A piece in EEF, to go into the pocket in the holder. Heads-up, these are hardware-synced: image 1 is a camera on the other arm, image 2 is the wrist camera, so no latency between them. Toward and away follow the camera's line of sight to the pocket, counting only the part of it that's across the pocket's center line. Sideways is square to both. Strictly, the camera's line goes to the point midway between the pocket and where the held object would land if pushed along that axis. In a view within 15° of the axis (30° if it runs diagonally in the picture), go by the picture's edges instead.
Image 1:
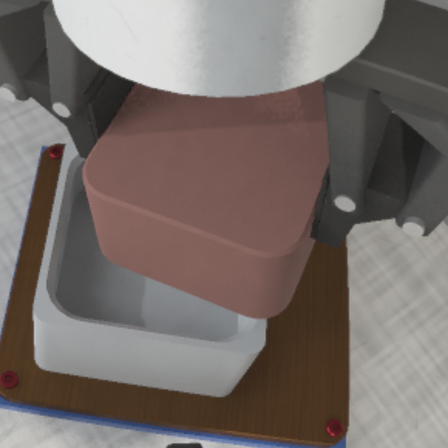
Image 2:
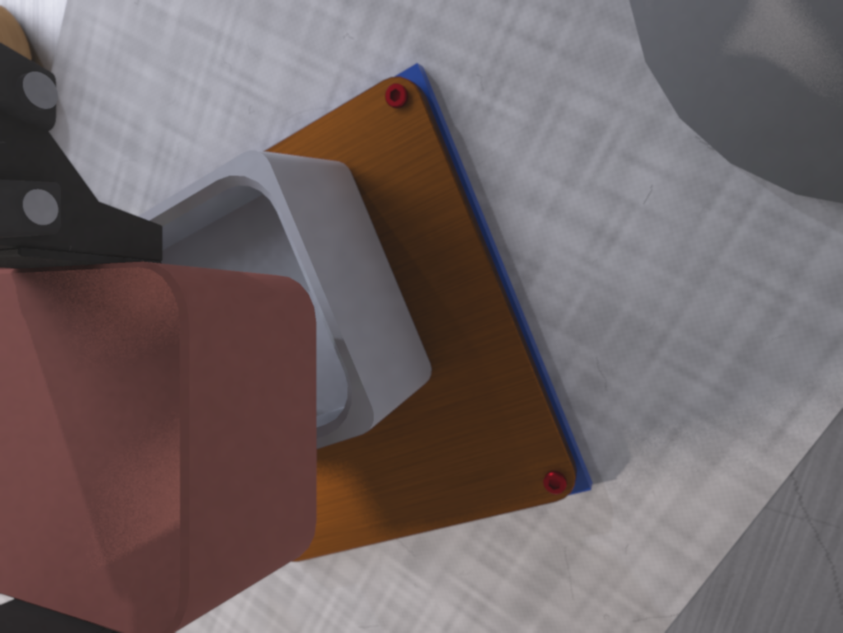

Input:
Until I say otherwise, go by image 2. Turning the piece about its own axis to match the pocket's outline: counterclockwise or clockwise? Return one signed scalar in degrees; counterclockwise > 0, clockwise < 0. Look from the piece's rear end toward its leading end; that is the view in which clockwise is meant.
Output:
+20

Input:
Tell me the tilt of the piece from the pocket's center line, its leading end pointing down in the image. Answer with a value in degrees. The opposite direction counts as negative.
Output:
+11

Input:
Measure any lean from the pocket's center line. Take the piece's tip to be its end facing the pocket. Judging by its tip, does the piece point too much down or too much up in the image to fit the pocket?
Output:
down

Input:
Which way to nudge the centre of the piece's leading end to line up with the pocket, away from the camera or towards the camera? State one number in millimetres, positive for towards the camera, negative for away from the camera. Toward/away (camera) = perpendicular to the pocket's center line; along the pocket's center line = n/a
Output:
-3.7

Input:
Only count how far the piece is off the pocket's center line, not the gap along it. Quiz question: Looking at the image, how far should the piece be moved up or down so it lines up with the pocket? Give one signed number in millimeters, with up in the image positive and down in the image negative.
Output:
+14.6 mm

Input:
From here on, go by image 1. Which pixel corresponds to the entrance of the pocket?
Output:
(160, 236)

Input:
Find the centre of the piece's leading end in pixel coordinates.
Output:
(220, 210)

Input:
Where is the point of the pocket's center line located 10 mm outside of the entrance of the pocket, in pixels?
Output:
(165, 218)

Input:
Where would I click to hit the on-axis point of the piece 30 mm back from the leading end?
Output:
(221, 139)

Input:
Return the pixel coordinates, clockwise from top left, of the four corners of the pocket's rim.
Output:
(78, 146), (256, 174), (250, 340), (48, 309)

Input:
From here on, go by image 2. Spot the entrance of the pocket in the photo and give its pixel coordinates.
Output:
(210, 336)

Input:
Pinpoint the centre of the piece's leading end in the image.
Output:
(208, 410)

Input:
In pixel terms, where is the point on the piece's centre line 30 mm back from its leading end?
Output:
(66, 438)

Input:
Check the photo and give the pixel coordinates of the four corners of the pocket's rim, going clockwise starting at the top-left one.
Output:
(83, 269), (253, 169), (357, 415), (173, 477)

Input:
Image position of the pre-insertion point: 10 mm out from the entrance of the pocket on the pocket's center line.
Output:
(178, 346)

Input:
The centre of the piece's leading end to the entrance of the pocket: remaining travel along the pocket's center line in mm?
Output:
12.9 mm

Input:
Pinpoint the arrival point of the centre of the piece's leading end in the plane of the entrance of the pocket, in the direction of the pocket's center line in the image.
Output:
(246, 392)

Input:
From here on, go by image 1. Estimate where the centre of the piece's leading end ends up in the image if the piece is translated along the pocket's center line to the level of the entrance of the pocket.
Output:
(211, 234)

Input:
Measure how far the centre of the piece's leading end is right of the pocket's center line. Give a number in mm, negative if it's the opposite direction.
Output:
+13.7

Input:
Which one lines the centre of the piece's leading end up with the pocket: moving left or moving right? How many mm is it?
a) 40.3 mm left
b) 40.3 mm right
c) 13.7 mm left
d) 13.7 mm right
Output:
c

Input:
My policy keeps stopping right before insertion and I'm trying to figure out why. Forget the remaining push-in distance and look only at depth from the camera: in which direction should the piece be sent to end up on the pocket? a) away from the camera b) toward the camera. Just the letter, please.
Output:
b

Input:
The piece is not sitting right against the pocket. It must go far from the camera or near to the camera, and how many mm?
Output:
Near to the camera, by 6.2 mm.
